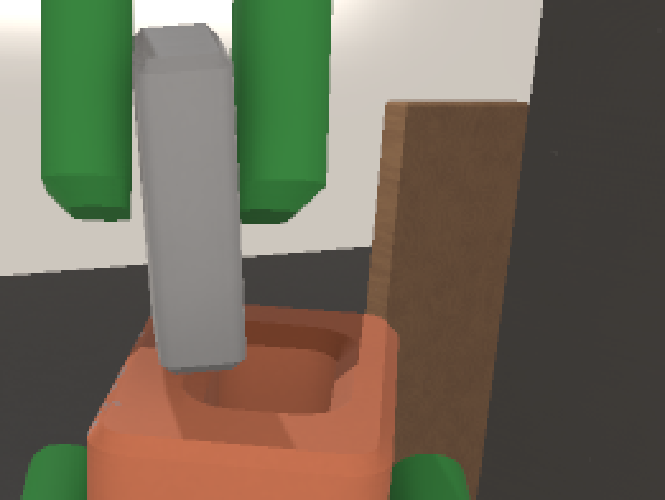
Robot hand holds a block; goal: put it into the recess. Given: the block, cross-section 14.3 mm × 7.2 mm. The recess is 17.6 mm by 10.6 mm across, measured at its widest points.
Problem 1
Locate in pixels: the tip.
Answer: [197, 343]
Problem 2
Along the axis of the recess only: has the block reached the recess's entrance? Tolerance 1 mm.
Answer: Yes
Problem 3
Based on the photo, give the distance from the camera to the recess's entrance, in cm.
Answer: 11.7 cm
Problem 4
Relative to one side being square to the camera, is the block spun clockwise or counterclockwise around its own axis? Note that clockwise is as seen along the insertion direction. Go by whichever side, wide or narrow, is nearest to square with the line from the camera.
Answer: Counterclockwise
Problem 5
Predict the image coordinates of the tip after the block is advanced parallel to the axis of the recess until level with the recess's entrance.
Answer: [197, 352]
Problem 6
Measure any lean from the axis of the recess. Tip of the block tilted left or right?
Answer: Right
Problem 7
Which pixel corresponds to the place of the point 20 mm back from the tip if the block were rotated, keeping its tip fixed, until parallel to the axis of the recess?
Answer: [206, 103]
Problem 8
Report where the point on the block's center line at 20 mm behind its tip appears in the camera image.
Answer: [182, 105]
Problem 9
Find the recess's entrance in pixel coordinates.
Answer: [273, 364]
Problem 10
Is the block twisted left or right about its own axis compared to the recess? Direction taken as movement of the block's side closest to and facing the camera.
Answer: Right
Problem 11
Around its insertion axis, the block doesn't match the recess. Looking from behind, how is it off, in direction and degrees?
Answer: Counter-clockwise by 13°
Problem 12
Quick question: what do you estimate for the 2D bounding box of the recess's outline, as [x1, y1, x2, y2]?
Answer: [197, 325, 340, 409]
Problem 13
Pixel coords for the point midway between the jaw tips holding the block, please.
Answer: [181, 215]
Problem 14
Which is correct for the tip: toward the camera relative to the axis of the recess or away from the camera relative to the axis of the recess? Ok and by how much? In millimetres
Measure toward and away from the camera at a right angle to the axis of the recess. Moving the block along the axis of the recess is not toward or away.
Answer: Away, 1.9 mm
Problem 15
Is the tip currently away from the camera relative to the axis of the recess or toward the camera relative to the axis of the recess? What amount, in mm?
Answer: Away, 1.9 mm
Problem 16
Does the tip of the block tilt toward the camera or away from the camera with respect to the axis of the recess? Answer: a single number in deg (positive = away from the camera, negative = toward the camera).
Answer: 2
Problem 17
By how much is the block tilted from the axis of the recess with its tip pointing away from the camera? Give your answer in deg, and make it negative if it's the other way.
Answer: 2
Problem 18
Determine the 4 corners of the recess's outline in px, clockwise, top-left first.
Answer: [225, 325], [340, 334], [328, 409], [197, 397]
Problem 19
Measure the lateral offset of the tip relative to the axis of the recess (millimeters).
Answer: 6.9 mm
